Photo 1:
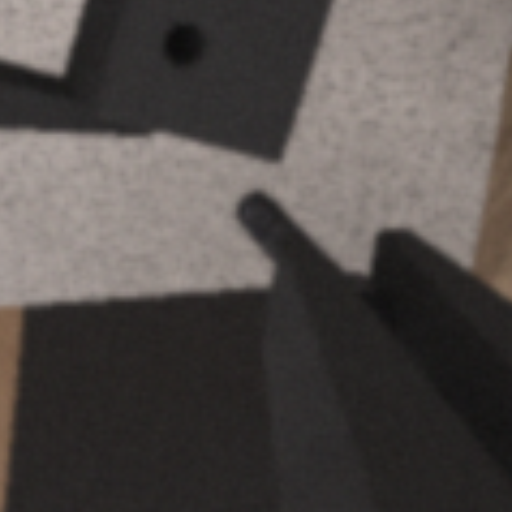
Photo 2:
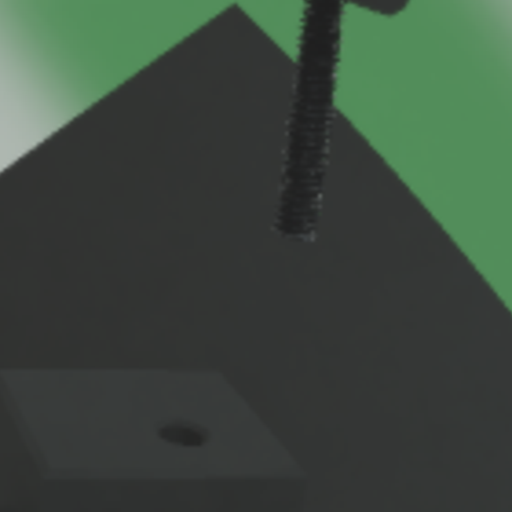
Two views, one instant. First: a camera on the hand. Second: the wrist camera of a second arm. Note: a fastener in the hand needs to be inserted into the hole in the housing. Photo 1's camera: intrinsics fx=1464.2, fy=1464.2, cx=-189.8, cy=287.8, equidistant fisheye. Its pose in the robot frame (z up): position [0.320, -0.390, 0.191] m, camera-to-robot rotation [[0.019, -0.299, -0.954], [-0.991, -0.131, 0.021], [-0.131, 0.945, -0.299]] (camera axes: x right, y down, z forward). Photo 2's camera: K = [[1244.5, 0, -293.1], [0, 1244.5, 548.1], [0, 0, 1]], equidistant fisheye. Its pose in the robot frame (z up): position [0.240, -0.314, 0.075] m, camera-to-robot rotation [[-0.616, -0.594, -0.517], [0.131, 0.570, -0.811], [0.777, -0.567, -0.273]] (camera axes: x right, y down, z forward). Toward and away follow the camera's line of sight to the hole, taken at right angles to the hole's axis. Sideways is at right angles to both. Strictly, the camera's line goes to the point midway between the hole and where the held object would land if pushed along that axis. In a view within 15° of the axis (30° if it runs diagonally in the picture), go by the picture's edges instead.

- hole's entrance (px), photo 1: [185, 45]
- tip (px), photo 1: [255, 210]
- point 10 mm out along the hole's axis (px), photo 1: [203, 59]
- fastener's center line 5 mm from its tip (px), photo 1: [265, 221]
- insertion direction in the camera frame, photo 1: [0.00, -0.35, 0.94]
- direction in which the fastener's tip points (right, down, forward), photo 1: [0.00, -0.35, 0.94]
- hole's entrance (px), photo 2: [181, 432]
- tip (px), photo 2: [294, 234]
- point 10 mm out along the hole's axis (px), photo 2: [193, 359]
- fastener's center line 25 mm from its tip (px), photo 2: [319, 44]
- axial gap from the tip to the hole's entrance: 24 mm
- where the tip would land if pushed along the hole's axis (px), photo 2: [264, 402]
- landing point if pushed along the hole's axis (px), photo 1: [210, 161]

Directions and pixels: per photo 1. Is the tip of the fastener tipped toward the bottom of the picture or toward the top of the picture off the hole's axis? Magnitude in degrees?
0 degrees

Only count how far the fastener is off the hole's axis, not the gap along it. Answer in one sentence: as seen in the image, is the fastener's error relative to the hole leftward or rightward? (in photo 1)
Its error is rightward.

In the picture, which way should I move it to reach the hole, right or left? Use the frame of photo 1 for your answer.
left

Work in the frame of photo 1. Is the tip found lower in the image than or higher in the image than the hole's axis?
lower

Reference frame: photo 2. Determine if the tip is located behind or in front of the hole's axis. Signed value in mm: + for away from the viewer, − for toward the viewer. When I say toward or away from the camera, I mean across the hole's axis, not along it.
15

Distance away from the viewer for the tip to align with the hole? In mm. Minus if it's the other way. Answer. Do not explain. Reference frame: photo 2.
-15
